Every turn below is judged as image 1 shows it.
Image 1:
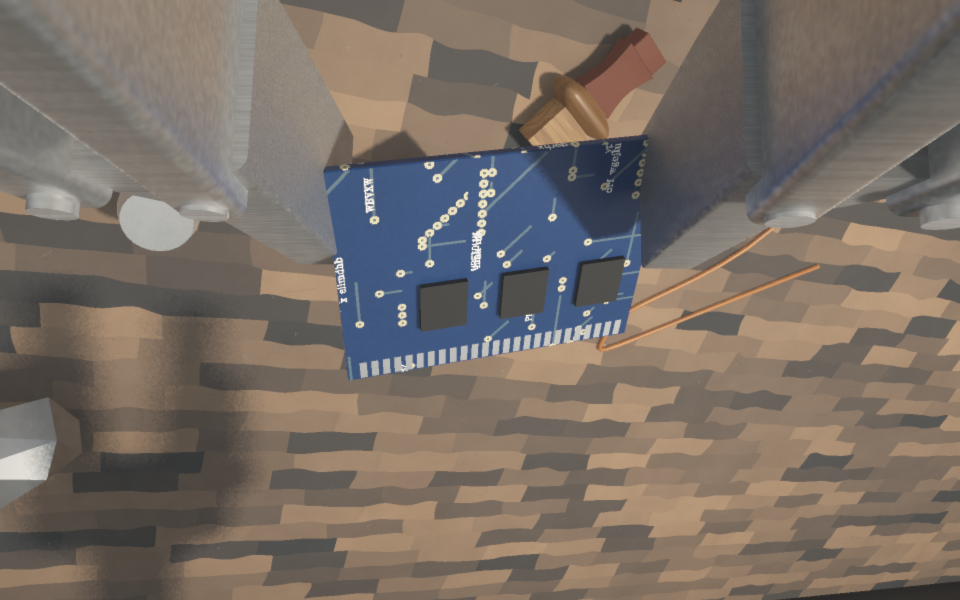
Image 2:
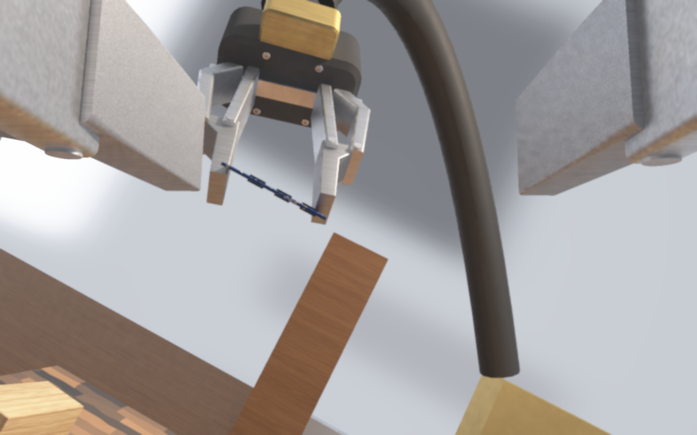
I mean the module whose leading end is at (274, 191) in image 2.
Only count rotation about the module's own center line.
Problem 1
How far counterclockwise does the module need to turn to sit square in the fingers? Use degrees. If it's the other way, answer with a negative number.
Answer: -17
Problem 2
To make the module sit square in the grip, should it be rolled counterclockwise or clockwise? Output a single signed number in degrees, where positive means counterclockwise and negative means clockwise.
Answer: -17
